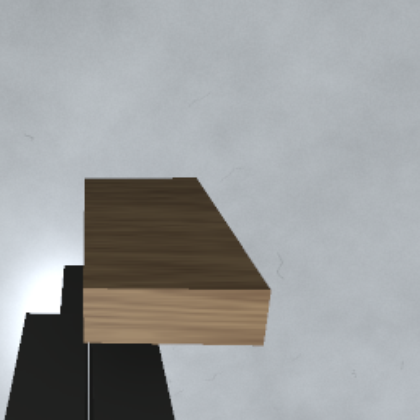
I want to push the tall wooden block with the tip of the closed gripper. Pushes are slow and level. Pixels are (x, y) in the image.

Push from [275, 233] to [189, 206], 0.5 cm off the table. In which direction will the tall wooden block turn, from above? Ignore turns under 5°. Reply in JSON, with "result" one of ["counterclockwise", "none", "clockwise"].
{"result": "none"}
